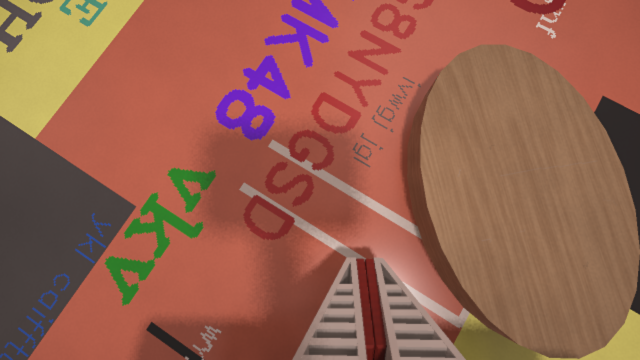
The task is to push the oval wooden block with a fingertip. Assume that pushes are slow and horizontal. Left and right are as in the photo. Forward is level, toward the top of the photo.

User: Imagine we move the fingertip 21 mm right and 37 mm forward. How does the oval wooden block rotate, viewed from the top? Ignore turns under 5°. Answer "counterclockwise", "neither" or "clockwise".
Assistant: clockwise

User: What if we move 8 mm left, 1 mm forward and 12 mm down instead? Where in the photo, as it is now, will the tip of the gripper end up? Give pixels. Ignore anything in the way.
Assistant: (334, 263)

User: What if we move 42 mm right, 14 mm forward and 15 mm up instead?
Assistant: (533, 220)
